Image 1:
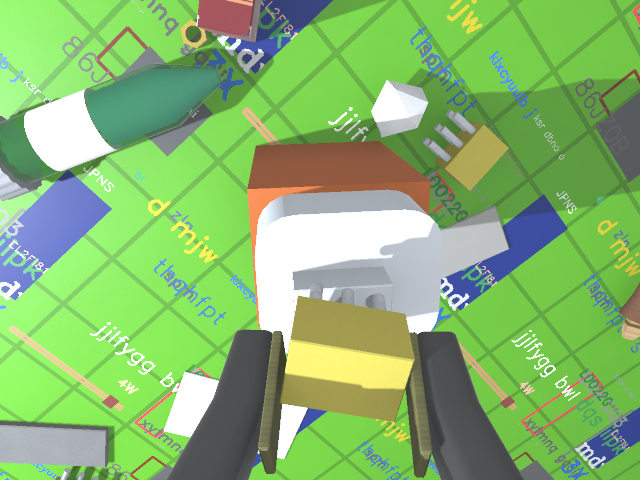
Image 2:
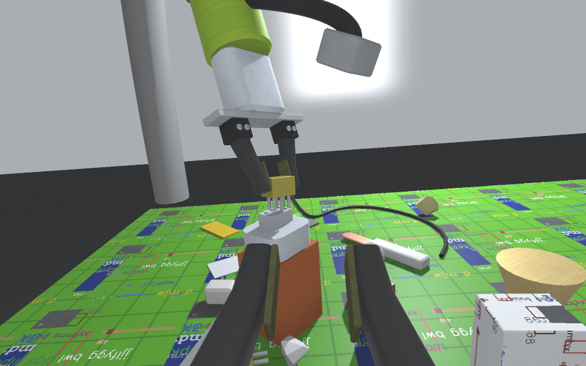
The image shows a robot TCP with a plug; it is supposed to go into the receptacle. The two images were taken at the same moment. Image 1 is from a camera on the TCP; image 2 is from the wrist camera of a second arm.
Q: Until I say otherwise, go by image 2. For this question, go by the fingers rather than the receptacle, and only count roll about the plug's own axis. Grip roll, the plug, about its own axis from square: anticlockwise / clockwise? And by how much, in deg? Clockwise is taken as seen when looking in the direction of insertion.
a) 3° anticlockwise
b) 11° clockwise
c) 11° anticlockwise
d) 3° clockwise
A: b

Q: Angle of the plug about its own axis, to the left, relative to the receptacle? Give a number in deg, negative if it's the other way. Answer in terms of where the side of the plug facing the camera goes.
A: 11

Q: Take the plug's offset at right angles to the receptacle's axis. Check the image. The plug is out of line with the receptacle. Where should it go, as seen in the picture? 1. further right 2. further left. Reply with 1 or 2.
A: 2

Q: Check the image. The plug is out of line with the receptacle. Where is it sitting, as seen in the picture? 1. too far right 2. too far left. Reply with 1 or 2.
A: 1

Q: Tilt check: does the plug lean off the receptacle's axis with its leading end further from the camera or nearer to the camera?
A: nearer

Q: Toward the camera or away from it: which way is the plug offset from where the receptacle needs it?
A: Toward

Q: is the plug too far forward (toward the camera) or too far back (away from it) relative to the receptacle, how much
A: too far forward, 3 mm
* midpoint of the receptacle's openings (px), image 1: (344, 318)
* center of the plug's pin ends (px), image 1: (344, 306)
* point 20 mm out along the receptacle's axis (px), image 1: (356, 362)
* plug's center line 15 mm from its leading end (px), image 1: (344, 341)
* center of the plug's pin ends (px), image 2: (279, 208)
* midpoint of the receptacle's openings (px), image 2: (275, 210)
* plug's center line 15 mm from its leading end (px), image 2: (278, 192)
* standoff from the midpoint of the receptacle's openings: 3 mm
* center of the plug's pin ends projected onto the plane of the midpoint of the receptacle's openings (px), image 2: (279, 211)
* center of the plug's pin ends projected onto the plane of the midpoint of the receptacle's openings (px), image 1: (343, 300)
